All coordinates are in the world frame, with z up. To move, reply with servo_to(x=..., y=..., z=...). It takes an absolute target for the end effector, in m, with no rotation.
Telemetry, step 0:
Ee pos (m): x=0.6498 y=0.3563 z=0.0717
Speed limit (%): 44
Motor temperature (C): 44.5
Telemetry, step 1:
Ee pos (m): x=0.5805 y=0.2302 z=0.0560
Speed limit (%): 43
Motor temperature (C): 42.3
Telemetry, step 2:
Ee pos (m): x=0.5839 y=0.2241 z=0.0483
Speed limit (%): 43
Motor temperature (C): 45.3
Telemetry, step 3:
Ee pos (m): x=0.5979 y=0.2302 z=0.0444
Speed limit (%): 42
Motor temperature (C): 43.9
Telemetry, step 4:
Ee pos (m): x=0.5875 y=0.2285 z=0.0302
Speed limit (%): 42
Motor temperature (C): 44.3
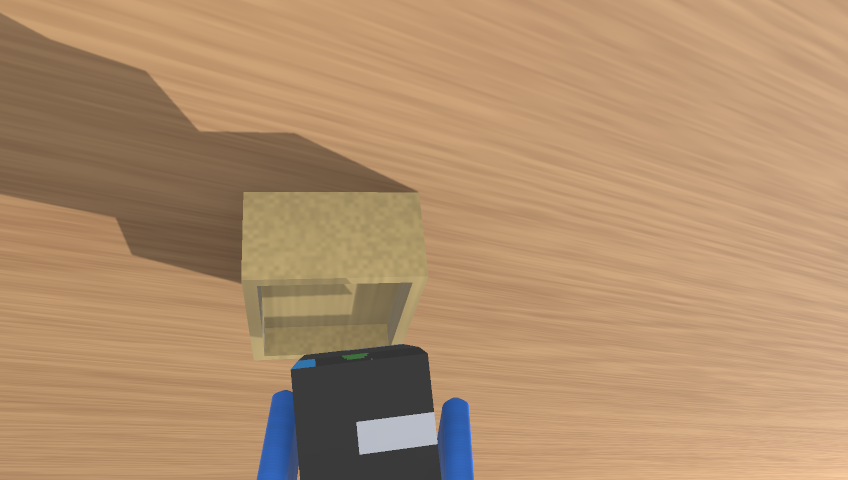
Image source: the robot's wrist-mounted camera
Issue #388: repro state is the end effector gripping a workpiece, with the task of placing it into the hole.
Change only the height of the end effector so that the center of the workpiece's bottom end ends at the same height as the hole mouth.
servo_to(x=0.5875, y=0.2285, z=0.0240)
